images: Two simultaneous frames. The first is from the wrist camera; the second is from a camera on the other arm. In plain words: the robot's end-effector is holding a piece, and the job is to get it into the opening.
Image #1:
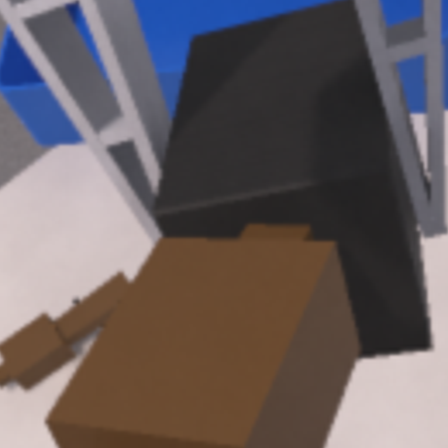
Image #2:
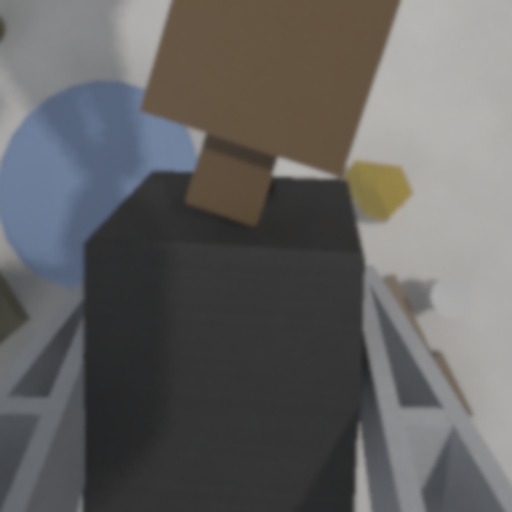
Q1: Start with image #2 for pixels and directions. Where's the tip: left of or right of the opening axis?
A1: Left
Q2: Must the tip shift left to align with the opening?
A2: No
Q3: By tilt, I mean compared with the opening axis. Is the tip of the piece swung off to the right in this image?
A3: No.
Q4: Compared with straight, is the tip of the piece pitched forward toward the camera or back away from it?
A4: The tip is pitched back away from the camera.
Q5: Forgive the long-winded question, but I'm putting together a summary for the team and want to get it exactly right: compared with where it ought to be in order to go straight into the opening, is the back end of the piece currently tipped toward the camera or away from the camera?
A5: Toward
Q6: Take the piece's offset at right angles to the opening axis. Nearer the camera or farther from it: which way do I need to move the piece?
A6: Farther from it.
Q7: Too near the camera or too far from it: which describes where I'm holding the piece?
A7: Too near the camera.
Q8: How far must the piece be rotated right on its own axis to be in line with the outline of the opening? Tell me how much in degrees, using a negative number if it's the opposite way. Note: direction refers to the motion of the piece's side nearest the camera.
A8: +1
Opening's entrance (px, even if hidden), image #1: [311, 328]
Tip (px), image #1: [283, 242]
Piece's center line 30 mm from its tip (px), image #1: [191, 429]
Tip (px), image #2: [224, 206]
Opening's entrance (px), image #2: [242, 186]
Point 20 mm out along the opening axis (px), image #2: [245, 36]
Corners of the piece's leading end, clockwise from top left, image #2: [194, 187], [261, 210], [255, 227], [184, 202]
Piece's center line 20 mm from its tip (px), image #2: [278, 32]
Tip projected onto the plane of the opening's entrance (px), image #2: [223, 225]
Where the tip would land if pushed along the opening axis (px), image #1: [284, 231]
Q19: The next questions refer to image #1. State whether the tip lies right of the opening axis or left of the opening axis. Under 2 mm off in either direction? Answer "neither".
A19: Left
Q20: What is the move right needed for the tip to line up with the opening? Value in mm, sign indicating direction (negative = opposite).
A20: +4
